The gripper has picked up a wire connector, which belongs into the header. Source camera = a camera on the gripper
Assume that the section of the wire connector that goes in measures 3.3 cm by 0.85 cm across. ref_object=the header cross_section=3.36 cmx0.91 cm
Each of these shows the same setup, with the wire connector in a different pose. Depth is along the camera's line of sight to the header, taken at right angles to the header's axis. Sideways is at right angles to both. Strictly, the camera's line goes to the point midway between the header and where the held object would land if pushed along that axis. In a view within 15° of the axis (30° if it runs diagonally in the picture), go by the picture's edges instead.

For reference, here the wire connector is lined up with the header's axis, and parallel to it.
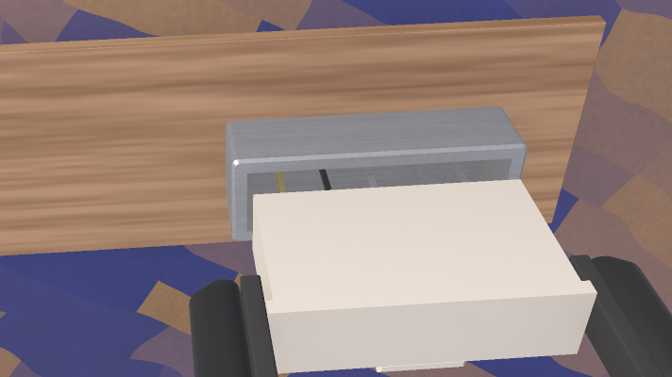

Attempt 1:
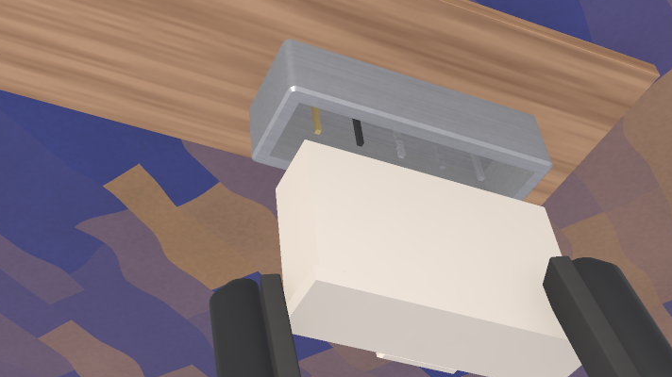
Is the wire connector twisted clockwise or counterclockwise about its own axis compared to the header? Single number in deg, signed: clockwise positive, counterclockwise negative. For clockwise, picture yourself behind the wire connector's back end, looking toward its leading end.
0.0
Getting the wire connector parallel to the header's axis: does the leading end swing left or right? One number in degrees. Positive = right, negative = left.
0.1
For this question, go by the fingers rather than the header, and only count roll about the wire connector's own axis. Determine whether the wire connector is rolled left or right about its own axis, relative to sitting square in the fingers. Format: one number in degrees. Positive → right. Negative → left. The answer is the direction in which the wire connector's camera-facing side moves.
20.8
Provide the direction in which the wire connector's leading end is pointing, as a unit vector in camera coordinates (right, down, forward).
[-0.01, -0.75, 0.66]

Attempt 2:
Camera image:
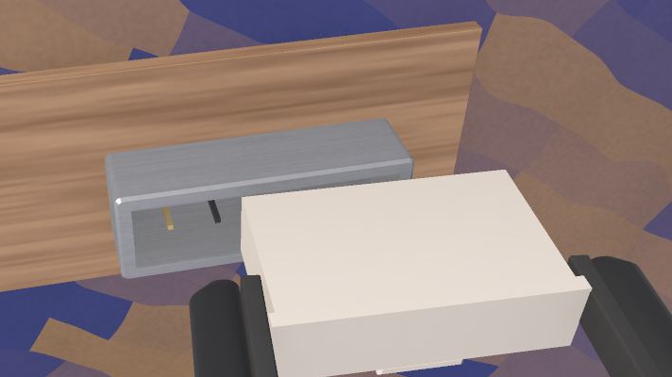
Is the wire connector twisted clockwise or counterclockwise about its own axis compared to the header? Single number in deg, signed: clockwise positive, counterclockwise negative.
0.0
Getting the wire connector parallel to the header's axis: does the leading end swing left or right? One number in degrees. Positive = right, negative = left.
-3.3
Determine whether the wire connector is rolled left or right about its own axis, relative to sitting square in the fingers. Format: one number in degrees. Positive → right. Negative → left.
0.3
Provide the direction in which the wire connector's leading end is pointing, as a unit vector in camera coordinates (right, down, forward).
[-0.15, -0.67, 0.73]

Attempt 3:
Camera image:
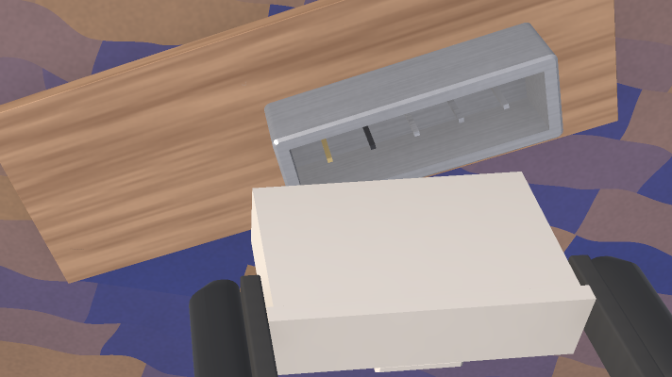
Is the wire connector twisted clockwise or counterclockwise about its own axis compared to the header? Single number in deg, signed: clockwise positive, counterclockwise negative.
16.6
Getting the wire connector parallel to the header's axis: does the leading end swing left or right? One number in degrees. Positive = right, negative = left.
-1.8
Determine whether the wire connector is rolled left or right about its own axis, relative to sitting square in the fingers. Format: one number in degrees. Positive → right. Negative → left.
0.0
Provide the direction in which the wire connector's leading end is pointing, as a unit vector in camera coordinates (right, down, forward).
[-0.08, -0.70, 0.71]

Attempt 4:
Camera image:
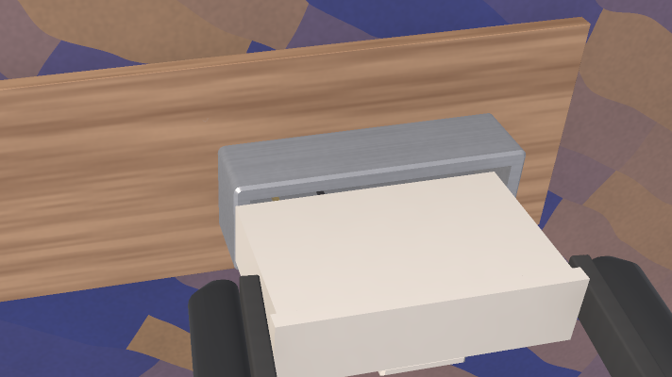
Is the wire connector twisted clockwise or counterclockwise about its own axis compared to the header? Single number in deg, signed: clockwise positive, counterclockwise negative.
0.0
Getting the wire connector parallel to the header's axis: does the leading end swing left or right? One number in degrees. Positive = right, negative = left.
-0.1
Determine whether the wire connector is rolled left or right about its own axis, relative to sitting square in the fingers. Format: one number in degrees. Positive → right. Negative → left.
0.0
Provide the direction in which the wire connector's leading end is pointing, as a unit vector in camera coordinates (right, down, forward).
[-0.20, -0.61, 0.76]

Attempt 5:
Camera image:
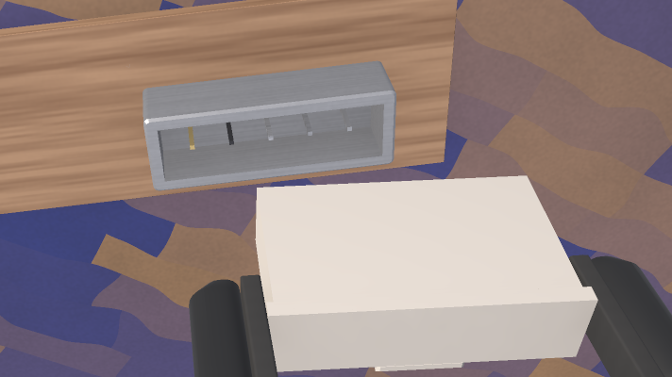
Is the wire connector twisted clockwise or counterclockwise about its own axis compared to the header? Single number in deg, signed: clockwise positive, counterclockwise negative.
4.2
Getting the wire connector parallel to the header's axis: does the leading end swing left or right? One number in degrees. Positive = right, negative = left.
-2.2
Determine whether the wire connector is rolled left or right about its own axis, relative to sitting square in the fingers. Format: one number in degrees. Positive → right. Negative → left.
0.0
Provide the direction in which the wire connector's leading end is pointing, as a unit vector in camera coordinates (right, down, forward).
[-0.05, -0.68, 0.73]

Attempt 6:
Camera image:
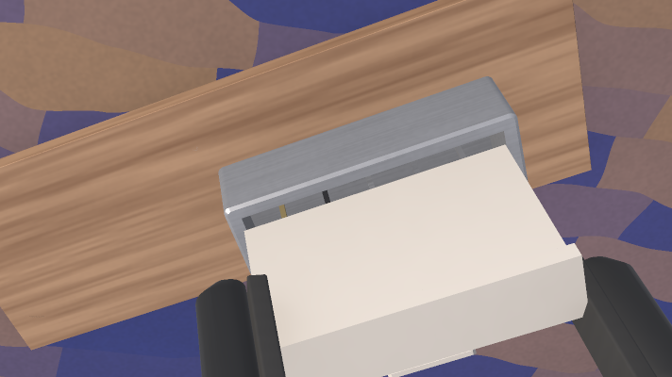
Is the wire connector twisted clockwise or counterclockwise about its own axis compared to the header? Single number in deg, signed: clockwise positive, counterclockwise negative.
0.0
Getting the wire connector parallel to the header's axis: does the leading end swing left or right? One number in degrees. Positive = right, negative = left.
0.0
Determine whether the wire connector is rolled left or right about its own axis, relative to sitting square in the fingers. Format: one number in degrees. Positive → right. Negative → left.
-18.9
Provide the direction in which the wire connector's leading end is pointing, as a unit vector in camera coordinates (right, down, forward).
[-0.08, -0.63, 0.77]
